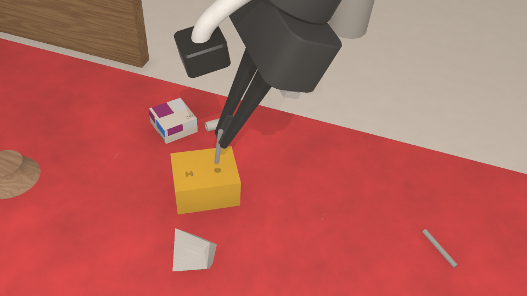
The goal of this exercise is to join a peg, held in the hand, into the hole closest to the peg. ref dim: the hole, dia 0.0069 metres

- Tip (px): [216, 161]
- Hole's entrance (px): [217, 170]
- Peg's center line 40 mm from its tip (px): [220, 135]
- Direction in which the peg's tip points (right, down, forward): [-0.16, 0.65, 0.74]
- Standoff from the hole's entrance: 9.6 mm
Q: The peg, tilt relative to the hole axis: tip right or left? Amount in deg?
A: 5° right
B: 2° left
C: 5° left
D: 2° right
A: C
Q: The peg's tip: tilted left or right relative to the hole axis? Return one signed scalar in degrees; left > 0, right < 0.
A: 5
